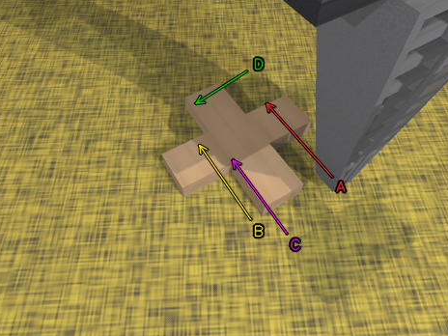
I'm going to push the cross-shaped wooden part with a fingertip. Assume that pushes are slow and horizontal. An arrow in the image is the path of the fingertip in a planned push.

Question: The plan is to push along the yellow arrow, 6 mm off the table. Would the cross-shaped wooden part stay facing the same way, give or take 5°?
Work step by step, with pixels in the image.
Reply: The push goes from (250, 219) to (199, 145).
In the image, it goes mostly up.
The center of mass is at (238, 142).
The push's line passes left of the center of mass.
Pushing up, left of the center of mass, turns it clockwise.
Answer: No
